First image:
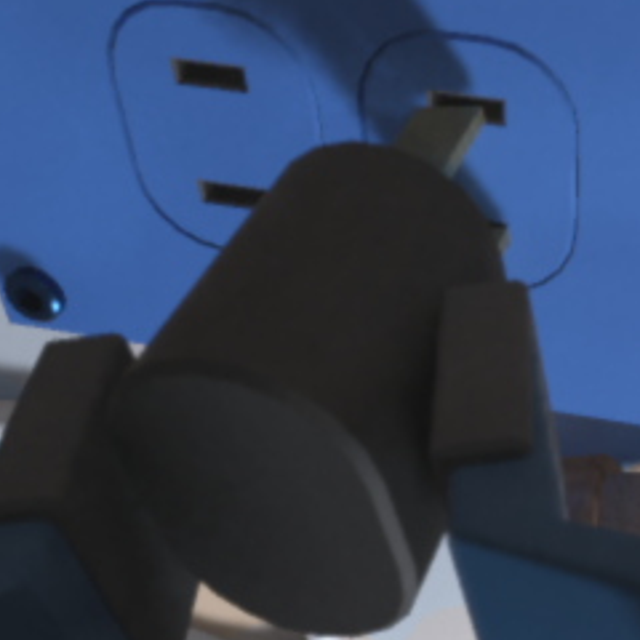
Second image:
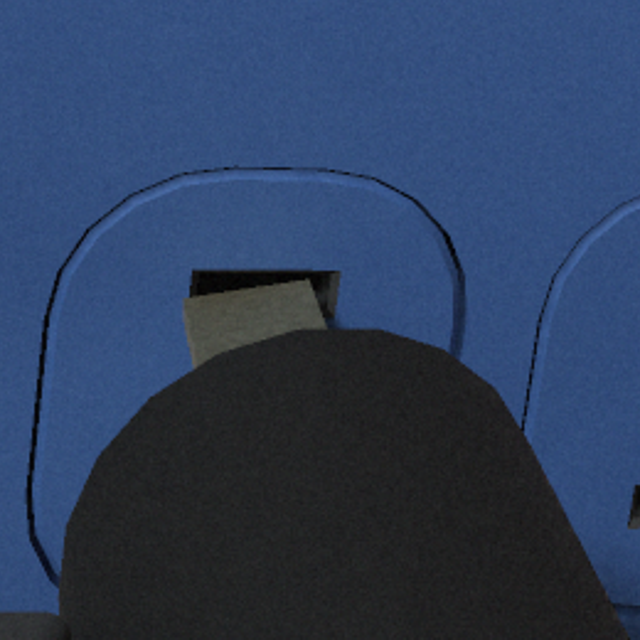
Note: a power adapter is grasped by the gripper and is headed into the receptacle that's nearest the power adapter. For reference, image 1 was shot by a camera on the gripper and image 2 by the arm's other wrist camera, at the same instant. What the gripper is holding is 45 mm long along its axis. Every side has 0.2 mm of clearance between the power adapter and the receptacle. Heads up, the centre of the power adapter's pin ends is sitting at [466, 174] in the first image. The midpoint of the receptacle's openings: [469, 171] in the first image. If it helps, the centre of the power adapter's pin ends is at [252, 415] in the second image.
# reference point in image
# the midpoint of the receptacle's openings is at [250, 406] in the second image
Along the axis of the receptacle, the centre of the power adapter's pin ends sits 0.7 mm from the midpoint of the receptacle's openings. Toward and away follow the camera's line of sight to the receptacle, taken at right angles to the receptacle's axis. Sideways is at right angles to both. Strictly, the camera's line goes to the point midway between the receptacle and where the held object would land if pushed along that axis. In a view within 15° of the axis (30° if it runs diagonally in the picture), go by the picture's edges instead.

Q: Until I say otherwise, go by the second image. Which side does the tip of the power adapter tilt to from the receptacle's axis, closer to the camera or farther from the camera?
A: farther

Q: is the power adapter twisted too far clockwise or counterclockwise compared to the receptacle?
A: counterclockwise

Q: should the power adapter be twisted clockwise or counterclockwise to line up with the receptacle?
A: clockwise

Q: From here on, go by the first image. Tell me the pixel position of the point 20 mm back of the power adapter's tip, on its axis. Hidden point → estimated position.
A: [391, 301]

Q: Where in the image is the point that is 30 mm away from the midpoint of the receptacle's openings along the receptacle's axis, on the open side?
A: [359, 354]

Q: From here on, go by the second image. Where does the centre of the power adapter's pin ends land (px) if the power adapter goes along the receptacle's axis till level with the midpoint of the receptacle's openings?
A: [250, 407]

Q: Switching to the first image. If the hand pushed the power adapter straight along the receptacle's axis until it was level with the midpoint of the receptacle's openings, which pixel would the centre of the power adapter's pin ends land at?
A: [468, 170]
